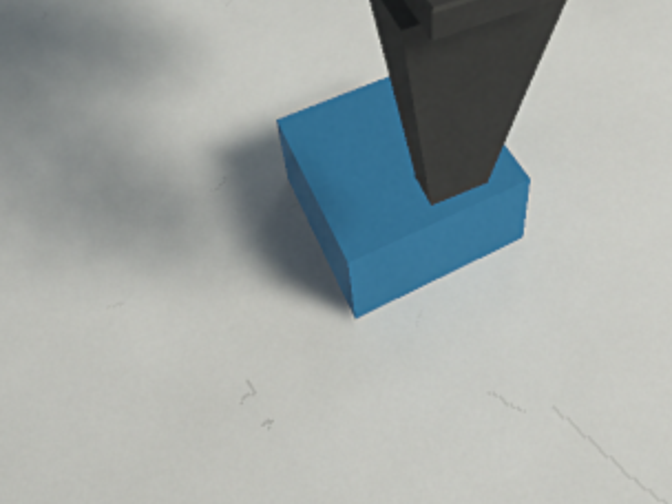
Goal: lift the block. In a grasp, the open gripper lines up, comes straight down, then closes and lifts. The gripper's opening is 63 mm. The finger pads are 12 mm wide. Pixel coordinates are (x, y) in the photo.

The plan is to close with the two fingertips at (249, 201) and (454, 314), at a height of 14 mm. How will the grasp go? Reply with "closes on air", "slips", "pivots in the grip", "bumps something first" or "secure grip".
slips
